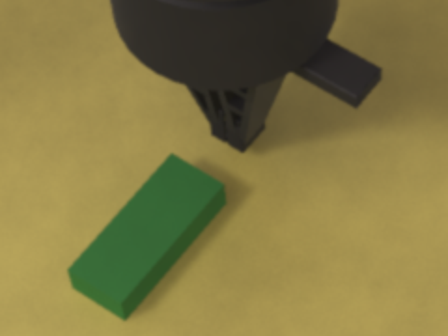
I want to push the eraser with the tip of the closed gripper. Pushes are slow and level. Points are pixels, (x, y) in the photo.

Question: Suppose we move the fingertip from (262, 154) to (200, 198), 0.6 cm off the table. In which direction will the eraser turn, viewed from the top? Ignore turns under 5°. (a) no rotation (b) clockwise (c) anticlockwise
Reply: a
